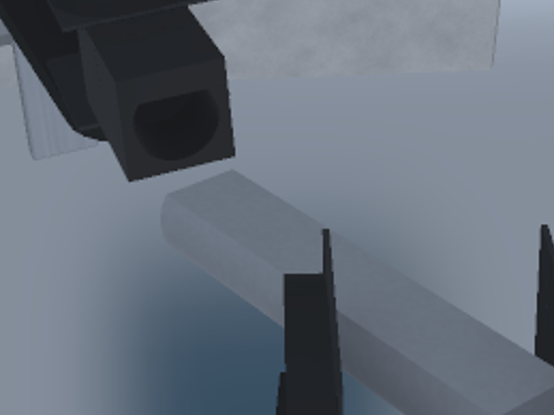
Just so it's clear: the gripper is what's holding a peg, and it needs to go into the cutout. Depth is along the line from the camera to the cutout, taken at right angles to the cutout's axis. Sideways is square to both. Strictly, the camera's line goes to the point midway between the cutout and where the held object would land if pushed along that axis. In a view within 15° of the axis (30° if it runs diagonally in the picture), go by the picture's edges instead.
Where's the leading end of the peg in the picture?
(201, 206)

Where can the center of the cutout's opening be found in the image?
(176, 120)

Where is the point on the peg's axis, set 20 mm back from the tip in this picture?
(321, 286)

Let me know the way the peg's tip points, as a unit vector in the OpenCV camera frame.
[-0.58, -0.23, 0.78]

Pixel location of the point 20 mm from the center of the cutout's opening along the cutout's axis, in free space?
(224, 198)

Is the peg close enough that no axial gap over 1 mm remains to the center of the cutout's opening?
No

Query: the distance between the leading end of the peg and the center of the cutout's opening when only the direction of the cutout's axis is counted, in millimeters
26.6

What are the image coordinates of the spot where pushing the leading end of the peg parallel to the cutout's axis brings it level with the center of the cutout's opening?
(139, 99)

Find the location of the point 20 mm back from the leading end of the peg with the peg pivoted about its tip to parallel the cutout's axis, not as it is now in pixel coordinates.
(261, 310)

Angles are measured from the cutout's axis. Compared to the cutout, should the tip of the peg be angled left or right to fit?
Right.

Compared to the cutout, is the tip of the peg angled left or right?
Left.

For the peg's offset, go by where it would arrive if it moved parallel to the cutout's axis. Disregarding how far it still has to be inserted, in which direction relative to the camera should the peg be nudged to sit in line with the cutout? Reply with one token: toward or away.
away

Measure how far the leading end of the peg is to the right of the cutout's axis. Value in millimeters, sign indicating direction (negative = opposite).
-2.5

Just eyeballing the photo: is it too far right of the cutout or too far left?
It's too far left.

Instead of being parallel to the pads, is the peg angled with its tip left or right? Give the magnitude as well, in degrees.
36° left

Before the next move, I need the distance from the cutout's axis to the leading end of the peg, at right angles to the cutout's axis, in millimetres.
5.6
